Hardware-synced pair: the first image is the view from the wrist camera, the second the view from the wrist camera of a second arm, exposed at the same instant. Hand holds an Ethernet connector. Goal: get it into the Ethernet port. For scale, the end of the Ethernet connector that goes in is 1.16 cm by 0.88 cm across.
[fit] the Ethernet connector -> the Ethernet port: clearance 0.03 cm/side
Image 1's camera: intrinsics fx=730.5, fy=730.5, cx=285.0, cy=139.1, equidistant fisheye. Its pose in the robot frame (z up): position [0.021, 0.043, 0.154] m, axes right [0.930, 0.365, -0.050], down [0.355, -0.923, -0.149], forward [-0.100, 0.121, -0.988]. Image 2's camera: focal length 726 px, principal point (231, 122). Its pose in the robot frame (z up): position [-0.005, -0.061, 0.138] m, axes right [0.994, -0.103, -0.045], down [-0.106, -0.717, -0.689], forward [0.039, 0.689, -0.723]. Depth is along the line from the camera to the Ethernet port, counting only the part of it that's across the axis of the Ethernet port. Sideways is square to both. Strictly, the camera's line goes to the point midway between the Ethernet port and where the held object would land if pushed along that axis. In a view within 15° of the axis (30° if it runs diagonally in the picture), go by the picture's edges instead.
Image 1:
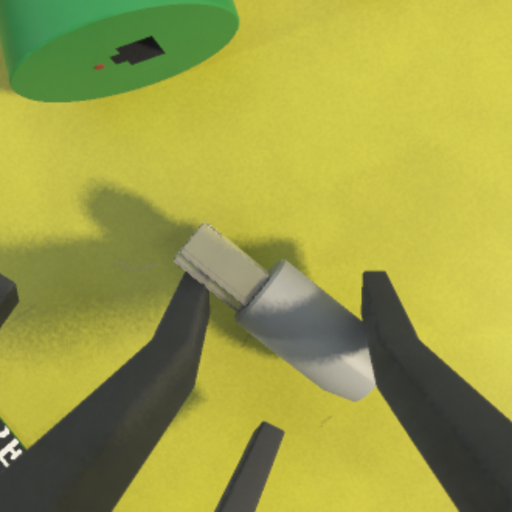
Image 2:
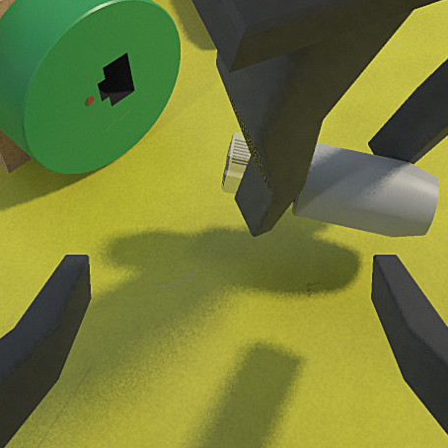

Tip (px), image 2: (227, 162)
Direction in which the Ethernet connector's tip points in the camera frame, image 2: [-0.97, -0.21, 0.08]

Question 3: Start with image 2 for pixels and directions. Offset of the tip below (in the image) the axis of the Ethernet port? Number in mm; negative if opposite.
0.7

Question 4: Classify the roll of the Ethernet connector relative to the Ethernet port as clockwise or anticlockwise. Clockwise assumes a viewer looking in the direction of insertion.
Clockwise
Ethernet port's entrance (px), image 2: (119, 79)
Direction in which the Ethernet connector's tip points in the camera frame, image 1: [-0.77, -0.63, 0.00]
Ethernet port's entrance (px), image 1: (141, 51)
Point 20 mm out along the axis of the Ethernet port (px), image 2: (177, 121)
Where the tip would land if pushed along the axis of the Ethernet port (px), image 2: (117, 82)
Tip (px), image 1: (192, 235)
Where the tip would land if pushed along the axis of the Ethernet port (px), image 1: (138, 52)
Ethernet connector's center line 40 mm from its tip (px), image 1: (363, 371)
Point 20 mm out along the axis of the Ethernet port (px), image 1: (170, 151)

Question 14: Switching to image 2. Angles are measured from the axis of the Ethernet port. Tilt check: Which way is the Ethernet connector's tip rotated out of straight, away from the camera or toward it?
The tip is rotated 24° toward the camera.

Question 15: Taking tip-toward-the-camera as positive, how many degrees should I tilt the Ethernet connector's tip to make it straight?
-24 degrees

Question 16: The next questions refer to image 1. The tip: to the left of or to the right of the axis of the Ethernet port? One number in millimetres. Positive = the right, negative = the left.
-0.6
